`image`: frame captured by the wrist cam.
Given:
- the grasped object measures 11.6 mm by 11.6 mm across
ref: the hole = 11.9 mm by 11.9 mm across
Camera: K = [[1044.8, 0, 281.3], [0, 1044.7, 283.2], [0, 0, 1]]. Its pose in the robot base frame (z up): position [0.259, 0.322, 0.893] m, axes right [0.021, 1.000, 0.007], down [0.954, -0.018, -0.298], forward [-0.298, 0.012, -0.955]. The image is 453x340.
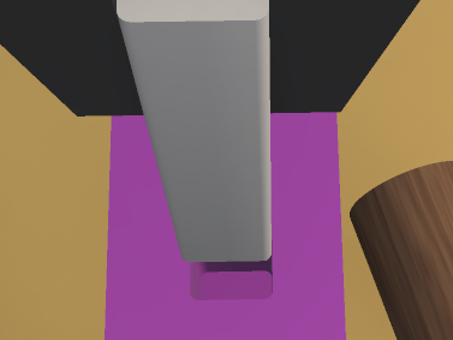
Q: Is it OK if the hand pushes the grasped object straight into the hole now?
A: Yes. It's lined up and straight, so guide it straight in.

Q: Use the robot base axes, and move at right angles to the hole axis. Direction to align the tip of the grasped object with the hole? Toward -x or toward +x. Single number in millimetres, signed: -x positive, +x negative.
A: 0

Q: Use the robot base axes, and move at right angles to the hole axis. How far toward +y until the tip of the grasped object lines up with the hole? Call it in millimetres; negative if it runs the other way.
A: 0

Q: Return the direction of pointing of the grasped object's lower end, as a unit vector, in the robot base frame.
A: [0.00, 0.00, -1.00]

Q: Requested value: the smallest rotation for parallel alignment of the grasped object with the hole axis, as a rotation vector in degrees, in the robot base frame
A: [0, 0, 0]

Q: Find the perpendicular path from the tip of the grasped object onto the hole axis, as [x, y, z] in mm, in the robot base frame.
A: [0.1, 0.0, 0.0]
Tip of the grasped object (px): (226, 219)
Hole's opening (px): (231, 260)
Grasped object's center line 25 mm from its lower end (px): (215, 135)
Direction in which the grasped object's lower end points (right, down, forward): [-0.01, 0.30, 0.95]
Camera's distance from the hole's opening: 15.1 cm
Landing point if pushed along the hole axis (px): (231, 259)
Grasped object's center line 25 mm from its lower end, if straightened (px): (215, 135)
